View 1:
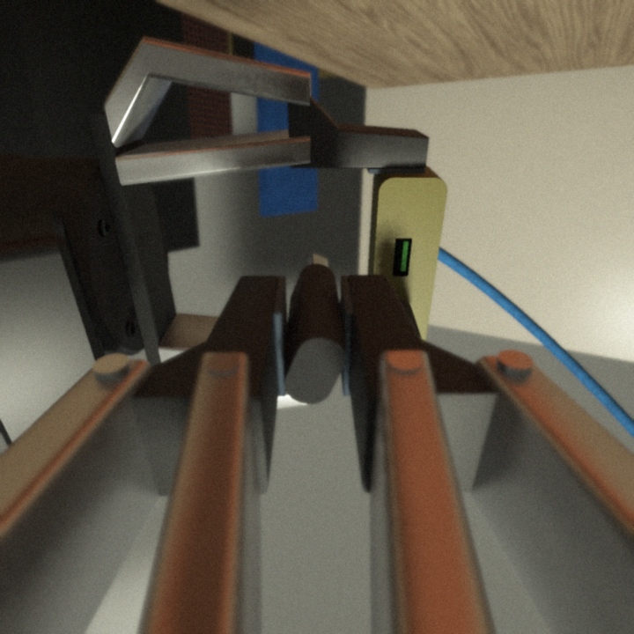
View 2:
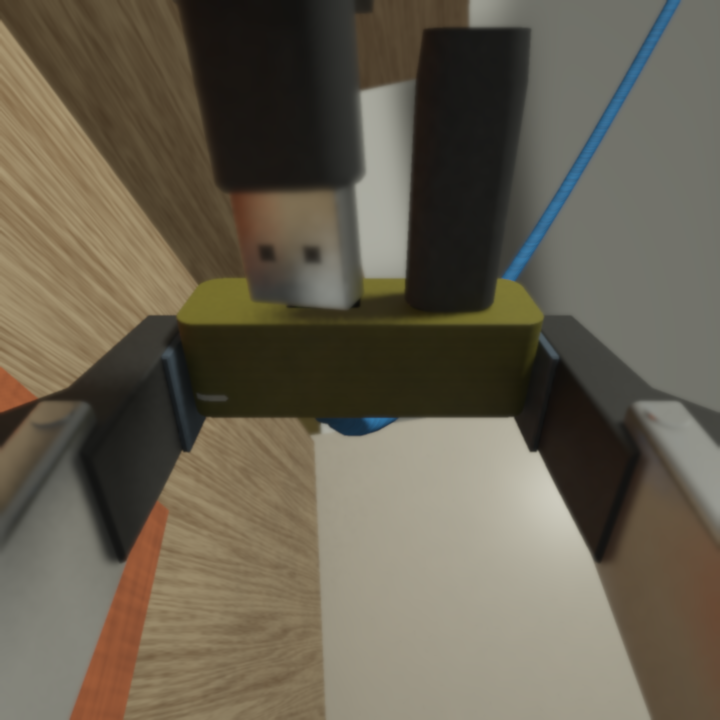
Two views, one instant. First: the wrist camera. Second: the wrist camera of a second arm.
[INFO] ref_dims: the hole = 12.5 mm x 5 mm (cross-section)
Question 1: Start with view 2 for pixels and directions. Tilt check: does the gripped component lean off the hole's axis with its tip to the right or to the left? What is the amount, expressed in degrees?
4 degrees right

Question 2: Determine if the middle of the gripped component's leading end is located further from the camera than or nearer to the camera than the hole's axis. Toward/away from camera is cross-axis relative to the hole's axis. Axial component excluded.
nearer

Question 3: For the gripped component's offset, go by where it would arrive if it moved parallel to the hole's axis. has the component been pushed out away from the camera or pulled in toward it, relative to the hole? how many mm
pulled in toward the camera, 26.9 mm

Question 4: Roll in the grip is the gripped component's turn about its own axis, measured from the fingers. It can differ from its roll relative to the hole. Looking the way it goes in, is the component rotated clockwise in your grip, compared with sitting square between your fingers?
Yes

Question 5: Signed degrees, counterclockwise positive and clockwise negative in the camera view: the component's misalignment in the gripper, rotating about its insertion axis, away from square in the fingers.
-22°

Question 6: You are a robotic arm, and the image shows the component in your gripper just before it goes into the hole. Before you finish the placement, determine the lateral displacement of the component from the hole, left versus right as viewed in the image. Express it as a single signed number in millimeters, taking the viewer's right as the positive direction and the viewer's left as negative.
-2.3 mm

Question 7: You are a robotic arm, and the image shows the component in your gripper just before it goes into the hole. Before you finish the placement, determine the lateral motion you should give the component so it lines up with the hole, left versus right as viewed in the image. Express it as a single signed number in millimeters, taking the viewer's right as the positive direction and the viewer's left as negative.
+2.3 mm

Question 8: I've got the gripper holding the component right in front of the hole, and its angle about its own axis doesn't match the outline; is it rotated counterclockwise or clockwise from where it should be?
It's rotated 22° clockwise from where it should be.

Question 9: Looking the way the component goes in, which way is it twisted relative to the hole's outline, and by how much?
Clockwise, 22°

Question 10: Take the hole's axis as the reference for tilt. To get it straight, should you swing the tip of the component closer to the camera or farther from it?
farther

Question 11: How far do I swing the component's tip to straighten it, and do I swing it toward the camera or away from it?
3°, away from the camera
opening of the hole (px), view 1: (402, 257)
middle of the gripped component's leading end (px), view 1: (312, 274)
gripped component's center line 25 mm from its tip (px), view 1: (313, 311)
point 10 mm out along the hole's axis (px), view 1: (406, 270)
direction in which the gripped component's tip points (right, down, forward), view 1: [-0.02, -0.43, 0.90]
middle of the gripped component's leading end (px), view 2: (306, 298)
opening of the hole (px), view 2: (323, 301)
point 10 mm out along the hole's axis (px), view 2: (321, 244)
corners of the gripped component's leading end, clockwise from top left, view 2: (250, 302), (271, 288), (364, 294), (348, 310)
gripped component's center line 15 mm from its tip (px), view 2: (286, 152)
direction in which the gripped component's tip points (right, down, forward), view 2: [0.08, 0.88, 0.47]
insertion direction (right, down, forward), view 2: [0.00, 0.85, 0.52]
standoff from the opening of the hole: 12.6 mm
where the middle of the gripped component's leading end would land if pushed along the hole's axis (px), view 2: (312, 392)
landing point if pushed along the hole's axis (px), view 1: (313, 257)
